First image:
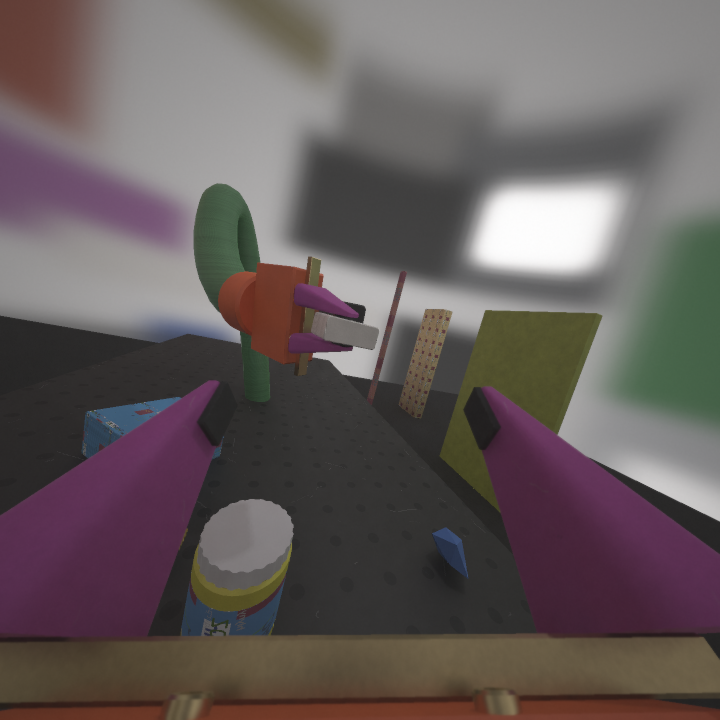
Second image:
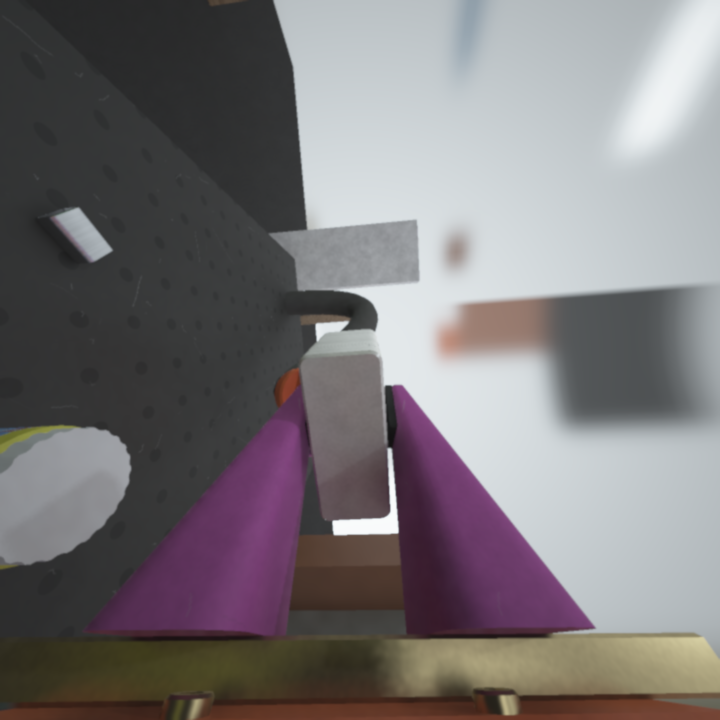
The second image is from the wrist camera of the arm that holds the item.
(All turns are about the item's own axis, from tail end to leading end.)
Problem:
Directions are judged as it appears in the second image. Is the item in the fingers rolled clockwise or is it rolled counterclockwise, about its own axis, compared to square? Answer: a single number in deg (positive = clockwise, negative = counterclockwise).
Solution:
-6.2

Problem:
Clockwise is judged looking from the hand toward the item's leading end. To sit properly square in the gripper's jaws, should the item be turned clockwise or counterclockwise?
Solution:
Clockwise

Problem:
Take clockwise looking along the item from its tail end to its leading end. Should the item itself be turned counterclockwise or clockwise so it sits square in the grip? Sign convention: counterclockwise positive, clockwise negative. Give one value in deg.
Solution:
-6.2

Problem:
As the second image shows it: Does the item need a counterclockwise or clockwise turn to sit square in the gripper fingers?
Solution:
Clockwise
